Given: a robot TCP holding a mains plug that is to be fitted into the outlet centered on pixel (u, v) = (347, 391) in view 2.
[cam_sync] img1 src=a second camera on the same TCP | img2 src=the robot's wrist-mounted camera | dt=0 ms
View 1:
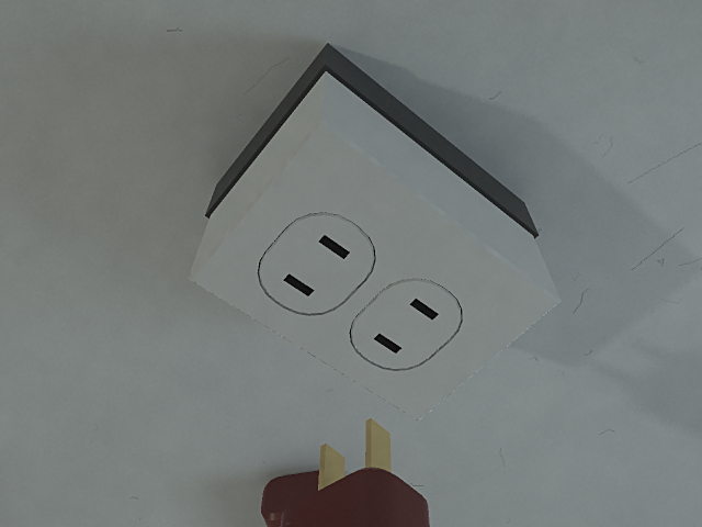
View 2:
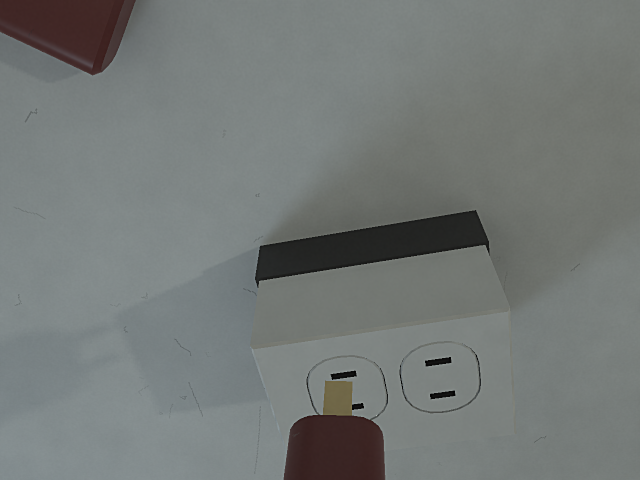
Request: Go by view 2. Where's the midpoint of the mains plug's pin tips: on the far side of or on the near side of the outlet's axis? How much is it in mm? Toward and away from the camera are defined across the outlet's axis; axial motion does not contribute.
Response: near side, 18 mm
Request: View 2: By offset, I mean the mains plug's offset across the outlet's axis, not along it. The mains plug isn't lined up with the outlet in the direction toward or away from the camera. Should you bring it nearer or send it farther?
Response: Farther
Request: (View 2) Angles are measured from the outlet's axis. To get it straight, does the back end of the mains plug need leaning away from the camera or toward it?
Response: Away from the camera
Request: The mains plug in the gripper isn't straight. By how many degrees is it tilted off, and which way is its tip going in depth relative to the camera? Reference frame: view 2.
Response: 4°, tip away from the camera
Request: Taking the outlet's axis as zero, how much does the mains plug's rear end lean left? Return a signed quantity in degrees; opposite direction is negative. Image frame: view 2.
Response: 3
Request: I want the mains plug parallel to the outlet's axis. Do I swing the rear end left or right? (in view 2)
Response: right
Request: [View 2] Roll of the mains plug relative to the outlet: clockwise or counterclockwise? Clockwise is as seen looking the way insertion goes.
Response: clockwise
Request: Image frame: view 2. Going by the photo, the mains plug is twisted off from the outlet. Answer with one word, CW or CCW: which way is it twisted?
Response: CW
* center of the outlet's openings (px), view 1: x=405, y=326
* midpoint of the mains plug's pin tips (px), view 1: x=355, y=438
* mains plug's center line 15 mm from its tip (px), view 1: x=354, y=498
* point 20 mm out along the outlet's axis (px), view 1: x=411, y=385
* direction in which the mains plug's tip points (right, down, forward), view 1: [0.02, -0.60, 0.80]
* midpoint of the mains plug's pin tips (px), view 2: x=338, y=403
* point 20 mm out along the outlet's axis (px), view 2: x=350, y=449
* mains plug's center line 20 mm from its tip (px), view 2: x=336, y=469
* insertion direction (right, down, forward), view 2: [0.00, -0.53, 0.85]
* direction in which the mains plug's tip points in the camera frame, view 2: [0.06, -0.48, 0.88]
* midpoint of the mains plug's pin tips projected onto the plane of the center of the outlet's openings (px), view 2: x=337, y=343
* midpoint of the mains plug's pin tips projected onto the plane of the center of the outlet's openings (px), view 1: x=354, y=372
